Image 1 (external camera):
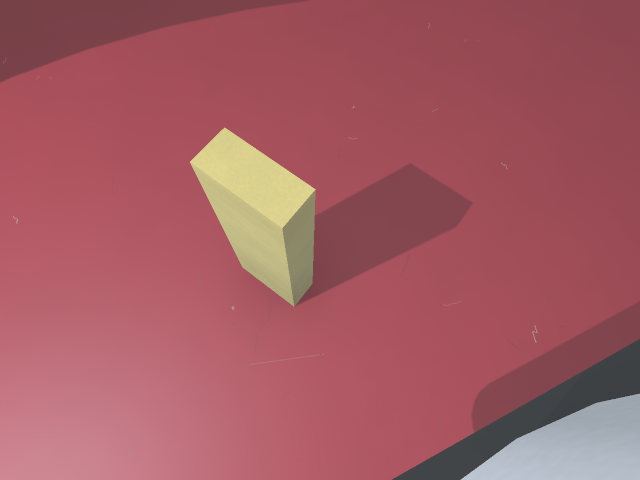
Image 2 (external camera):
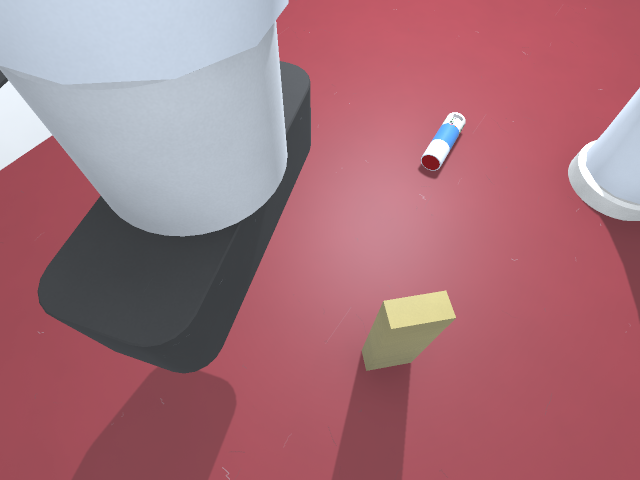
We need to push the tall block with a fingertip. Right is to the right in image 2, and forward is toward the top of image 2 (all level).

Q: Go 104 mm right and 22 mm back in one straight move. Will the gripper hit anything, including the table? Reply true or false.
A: true
